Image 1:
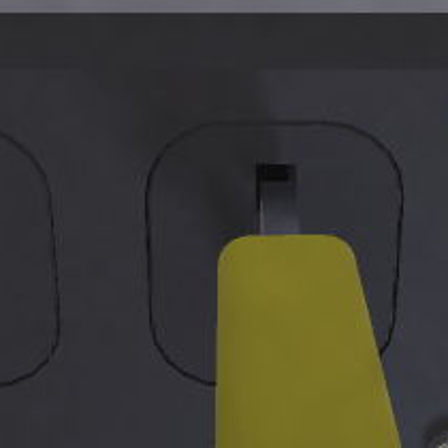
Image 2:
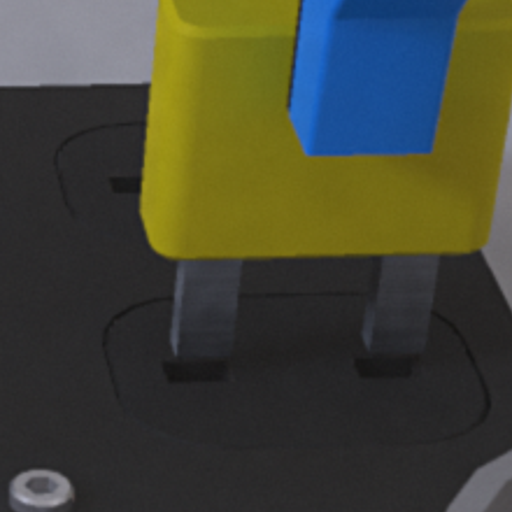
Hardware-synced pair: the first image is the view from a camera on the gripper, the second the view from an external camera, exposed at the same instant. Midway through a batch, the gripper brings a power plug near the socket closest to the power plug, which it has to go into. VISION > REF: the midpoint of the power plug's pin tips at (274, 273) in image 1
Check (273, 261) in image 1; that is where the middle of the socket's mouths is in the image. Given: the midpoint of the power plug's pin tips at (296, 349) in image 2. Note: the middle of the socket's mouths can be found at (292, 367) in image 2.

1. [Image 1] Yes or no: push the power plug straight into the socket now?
Yes. It's lined up and straight, so guide it straight in.
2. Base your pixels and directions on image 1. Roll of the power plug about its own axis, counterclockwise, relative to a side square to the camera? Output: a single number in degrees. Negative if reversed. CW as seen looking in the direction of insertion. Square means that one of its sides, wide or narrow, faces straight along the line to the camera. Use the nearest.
-5.1
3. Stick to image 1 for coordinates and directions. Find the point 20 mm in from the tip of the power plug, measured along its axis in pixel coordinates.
(286, 410)
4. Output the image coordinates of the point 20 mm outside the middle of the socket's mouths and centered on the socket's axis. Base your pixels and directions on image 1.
(283, 391)
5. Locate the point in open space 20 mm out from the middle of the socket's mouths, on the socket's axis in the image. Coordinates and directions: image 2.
(312, 213)
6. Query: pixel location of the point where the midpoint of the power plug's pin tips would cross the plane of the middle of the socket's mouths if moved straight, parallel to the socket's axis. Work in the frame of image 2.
(294, 367)
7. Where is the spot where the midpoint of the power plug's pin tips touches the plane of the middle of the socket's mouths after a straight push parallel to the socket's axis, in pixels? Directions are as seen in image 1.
(273, 260)
